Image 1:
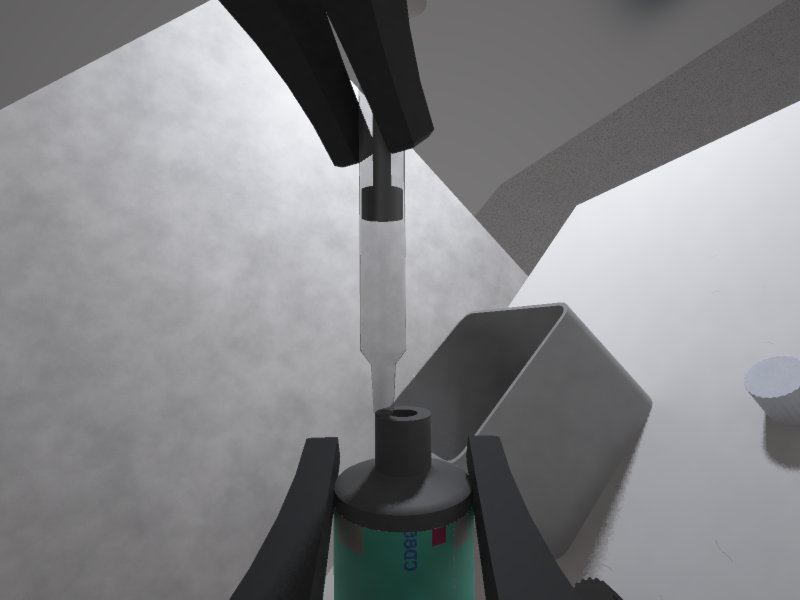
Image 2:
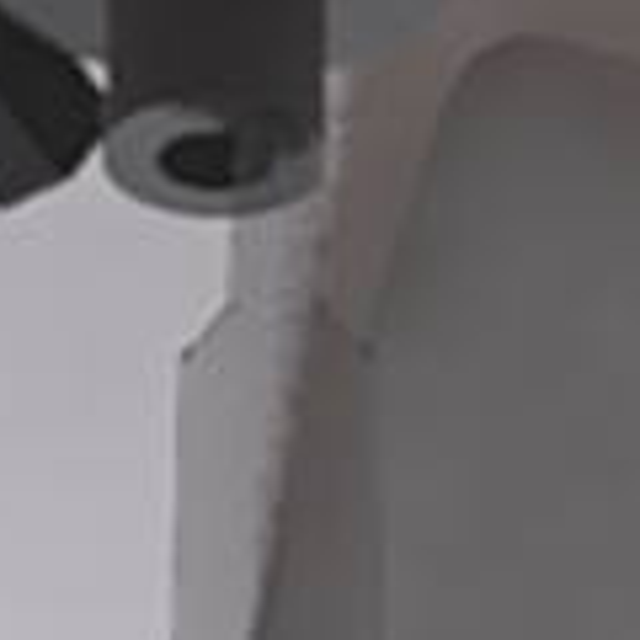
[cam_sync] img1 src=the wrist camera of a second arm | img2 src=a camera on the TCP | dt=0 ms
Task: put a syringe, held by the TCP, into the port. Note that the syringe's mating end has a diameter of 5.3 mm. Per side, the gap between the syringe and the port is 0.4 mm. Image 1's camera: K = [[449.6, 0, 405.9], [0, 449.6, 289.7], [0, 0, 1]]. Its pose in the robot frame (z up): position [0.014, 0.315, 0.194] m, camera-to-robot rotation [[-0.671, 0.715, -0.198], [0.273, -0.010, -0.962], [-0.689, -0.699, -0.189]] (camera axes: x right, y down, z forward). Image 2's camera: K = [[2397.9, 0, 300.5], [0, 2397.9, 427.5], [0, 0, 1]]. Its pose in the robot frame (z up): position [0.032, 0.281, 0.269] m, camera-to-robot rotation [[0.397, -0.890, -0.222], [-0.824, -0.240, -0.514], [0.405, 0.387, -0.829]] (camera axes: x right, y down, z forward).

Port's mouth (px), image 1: (402, 413)
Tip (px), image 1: (383, 412)
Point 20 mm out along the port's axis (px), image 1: (402, 317)
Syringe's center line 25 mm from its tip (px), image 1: (382, 293)
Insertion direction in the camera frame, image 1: [0.01, 1.00, -0.01]
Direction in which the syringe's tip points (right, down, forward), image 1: [0.01, 1.00, -0.01]
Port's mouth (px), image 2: (214, 161)
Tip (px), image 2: (278, 139)
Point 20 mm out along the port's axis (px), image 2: (209, 517)
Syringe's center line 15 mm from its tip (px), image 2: (277, 405)
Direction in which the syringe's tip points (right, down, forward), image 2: [0.00, -0.91, 0.42]
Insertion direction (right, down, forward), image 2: [0.00, -0.91, 0.42]
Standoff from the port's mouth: 0.2 mm
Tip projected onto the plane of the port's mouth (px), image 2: (278, 136)
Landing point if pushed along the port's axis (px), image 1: (383, 412)

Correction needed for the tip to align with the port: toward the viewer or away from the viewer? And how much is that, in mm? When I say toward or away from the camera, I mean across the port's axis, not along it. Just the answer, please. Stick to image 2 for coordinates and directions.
2.5 mm away

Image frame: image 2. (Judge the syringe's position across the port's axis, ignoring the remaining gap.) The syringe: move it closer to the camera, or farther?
Farther

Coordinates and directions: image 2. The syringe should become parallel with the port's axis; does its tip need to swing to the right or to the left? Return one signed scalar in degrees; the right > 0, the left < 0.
0

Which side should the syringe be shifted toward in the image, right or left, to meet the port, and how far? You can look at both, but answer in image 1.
Right, 4.1 mm
